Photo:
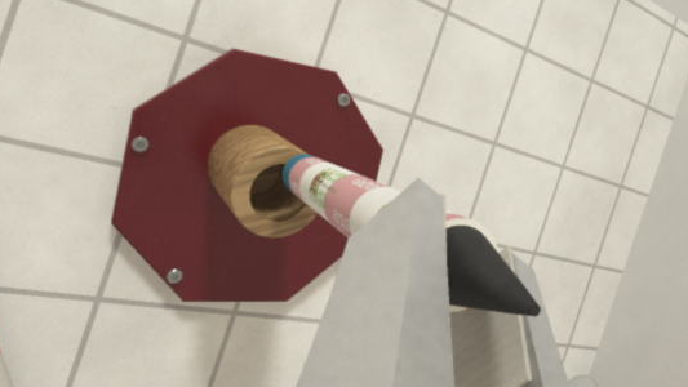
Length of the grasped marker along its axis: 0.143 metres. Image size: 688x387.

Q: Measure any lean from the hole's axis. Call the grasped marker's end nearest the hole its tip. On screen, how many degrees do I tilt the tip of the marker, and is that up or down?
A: 8°, up

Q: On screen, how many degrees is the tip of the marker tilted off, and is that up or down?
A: 8°, down

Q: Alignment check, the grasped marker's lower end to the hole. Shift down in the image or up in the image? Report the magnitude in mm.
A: Down, 8 mm

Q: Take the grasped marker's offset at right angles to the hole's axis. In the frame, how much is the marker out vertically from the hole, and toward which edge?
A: 8 mm, toward the top edge
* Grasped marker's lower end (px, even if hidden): (302, 173)
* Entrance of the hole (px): (280, 192)
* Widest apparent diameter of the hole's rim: 62 px
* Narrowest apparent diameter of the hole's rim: 55 px
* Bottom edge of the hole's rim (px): (281, 221)
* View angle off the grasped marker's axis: 12 degrees
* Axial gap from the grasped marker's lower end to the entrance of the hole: 7 mm
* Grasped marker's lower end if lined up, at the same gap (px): (286, 198)
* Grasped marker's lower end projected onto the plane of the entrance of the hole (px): (296, 169)
